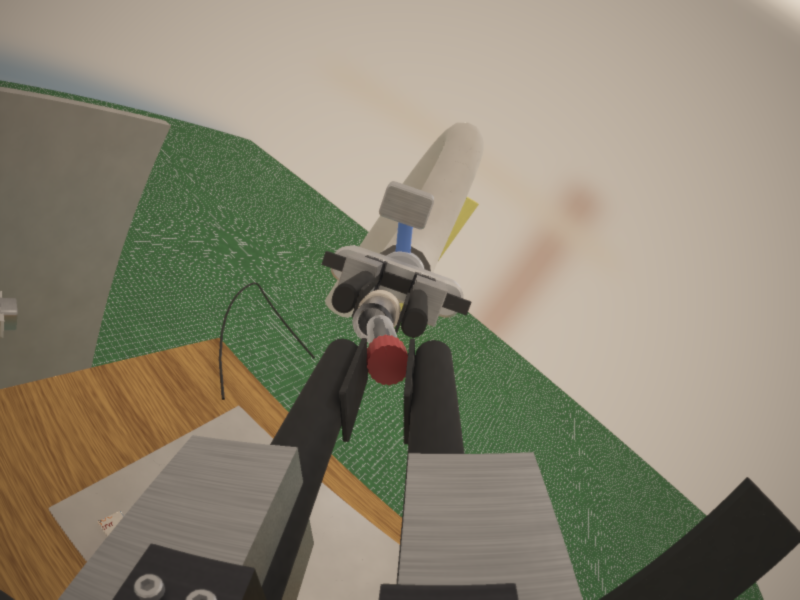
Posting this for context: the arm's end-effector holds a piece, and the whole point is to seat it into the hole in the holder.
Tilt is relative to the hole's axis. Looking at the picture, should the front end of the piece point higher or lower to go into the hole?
lower

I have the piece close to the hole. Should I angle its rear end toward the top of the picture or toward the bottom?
Top

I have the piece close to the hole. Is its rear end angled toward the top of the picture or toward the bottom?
Bottom

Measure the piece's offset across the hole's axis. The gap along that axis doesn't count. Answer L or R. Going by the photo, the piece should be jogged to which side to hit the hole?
L

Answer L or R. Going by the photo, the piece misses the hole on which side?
R

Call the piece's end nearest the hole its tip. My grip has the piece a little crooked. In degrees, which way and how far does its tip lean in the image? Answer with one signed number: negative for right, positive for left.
10°

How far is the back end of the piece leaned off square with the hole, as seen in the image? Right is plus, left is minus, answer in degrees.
10°

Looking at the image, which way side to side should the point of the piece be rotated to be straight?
Right
